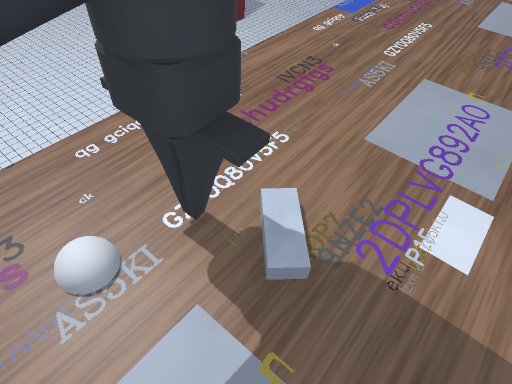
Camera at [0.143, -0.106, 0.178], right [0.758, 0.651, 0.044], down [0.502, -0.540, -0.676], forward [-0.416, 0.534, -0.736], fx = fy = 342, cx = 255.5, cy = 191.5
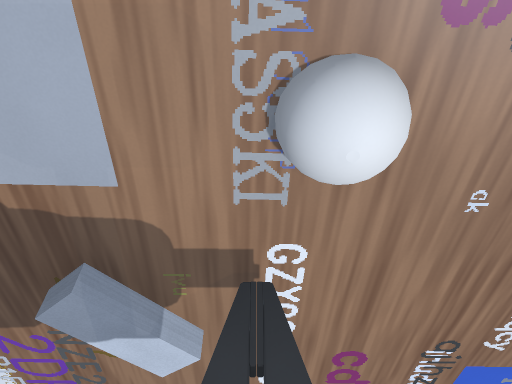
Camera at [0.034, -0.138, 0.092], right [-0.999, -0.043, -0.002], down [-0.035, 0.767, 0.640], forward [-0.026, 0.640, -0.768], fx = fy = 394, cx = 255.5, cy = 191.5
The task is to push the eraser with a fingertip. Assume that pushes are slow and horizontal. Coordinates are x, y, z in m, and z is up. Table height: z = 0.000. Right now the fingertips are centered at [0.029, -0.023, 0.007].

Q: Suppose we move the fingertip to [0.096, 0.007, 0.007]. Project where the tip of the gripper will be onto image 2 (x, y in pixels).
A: [84, 328]

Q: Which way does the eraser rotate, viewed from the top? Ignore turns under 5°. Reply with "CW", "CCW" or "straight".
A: CCW

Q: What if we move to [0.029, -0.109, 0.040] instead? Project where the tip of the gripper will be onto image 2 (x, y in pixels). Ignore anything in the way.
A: [282, 120]

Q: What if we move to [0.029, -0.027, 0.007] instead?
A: [257, 280]

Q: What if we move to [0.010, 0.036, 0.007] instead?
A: [293, 369]
